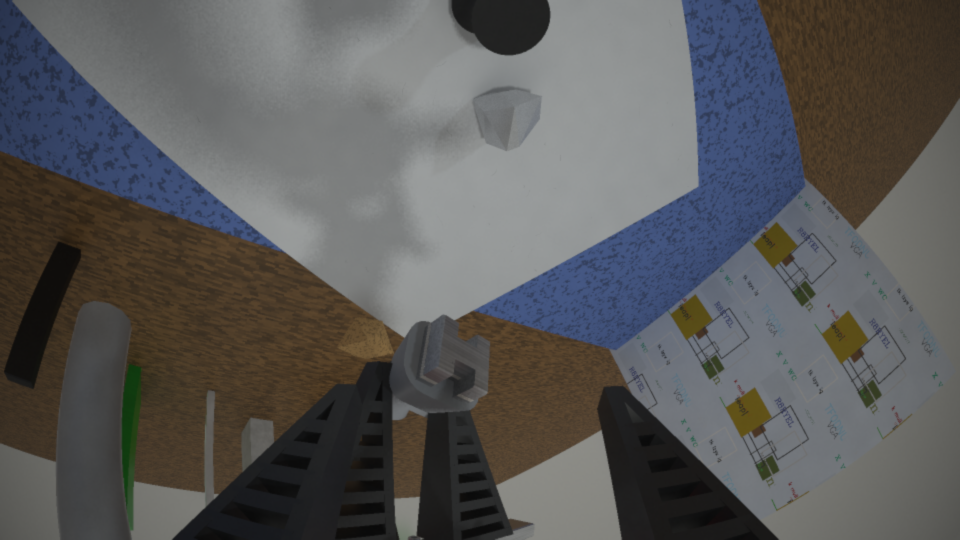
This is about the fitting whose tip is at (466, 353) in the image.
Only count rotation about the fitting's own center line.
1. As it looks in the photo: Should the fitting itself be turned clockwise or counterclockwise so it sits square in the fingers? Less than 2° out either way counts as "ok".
Counterclockwise
